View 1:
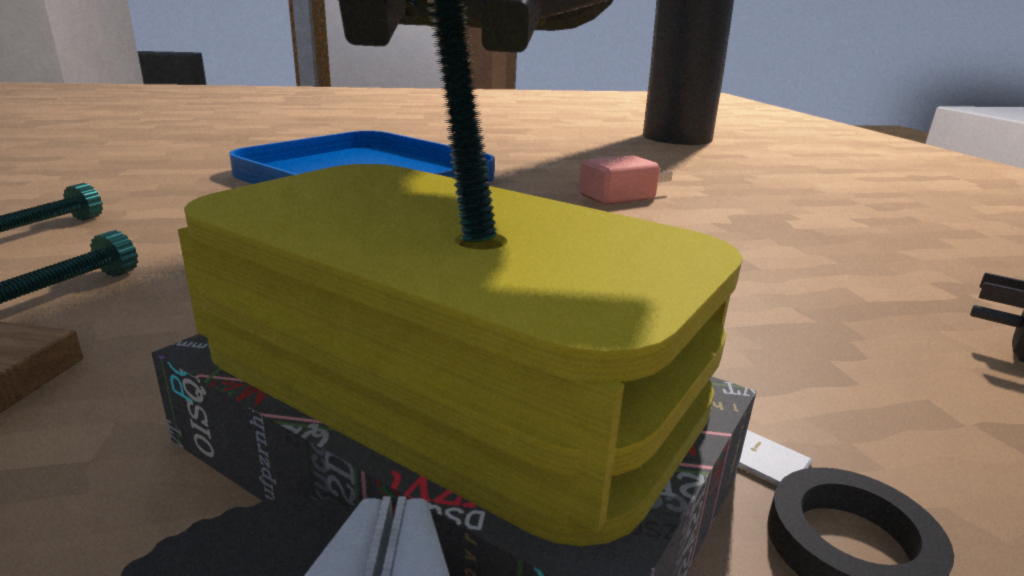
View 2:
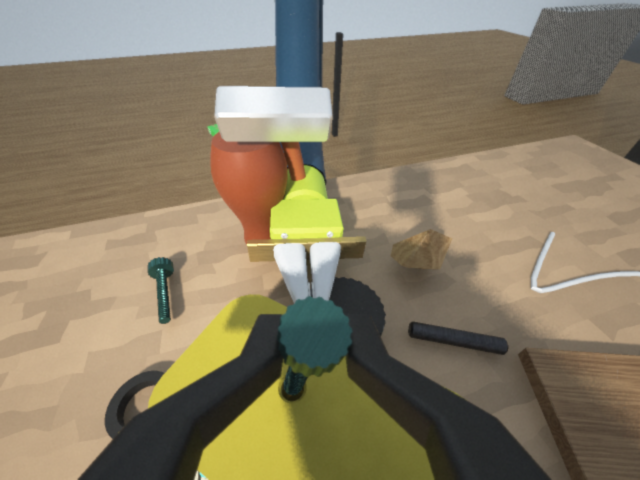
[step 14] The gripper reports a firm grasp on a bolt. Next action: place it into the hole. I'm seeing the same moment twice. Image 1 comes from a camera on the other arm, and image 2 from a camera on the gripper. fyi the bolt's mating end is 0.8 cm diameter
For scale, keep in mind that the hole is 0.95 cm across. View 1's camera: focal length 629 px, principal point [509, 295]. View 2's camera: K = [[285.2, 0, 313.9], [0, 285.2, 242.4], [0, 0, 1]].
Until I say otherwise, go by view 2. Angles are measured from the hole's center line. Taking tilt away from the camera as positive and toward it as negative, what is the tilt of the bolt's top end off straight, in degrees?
-6.9°
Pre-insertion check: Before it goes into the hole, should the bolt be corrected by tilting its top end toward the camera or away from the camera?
Its top end should be tilted 6.9° away from the camera.
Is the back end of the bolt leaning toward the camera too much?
Yes
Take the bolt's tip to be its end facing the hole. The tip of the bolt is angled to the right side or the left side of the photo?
It is angled to the left side.
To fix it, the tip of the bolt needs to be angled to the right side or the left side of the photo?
It needs to be angled to the right side.
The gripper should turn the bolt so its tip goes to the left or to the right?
So the tip goes to the right.
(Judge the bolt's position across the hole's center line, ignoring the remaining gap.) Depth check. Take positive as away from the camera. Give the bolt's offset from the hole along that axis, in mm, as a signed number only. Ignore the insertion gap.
+1
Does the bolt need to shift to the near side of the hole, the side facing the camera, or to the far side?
near
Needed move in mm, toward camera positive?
1 mm
